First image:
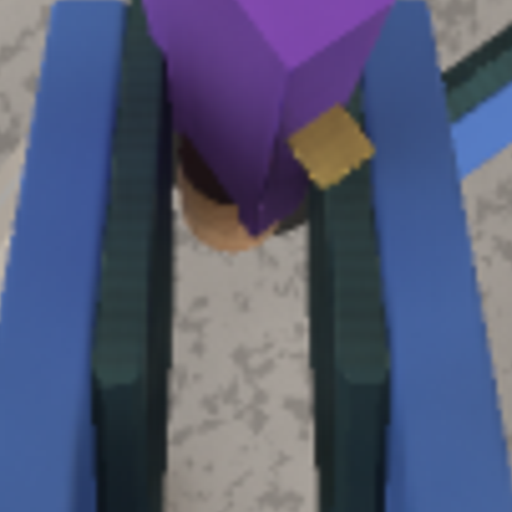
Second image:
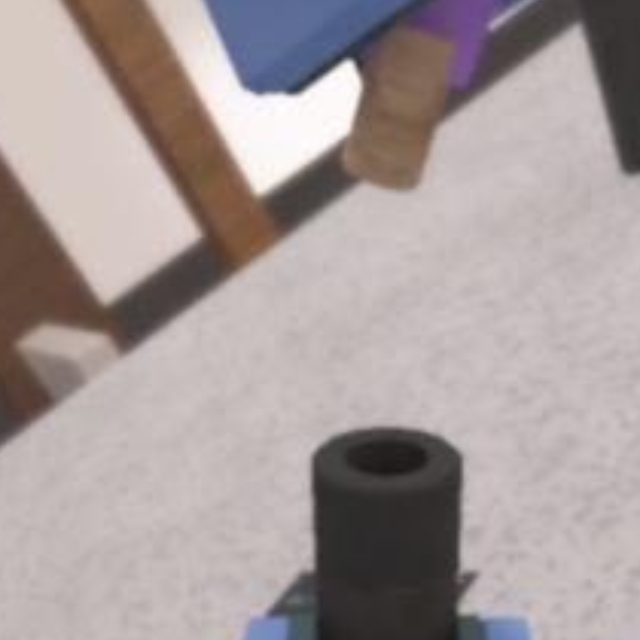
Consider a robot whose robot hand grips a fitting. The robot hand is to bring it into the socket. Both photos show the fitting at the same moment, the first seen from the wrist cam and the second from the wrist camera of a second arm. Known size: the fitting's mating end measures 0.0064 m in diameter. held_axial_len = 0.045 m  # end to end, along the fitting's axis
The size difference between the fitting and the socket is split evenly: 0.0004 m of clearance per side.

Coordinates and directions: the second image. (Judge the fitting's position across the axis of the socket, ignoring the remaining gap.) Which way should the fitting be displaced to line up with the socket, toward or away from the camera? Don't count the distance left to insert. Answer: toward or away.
toward
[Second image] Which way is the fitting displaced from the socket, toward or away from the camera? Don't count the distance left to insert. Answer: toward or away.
away
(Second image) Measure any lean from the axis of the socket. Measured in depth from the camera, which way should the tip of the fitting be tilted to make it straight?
Toward the camera
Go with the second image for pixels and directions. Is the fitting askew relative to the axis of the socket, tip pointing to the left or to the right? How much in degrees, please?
15.9° left
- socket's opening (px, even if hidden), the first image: [257, 148]
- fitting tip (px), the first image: [232, 202]
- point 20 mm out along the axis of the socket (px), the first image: [280, 154]
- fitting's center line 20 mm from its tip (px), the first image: [237, 102]
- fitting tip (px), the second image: [380, 172]
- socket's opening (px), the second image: [386, 456]
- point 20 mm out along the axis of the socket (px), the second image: [386, 217]
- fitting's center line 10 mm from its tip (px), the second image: [417, 41]
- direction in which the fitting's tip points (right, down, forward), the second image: [-0.27, 0.73, 0.63]
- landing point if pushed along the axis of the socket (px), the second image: [381, 435]
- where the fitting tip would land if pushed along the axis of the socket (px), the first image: [213, 187]
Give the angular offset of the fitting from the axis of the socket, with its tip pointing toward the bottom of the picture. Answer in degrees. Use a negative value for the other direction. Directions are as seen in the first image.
+17.7
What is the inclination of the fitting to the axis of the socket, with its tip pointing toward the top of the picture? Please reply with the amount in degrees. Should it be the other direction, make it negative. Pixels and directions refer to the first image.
-17.7
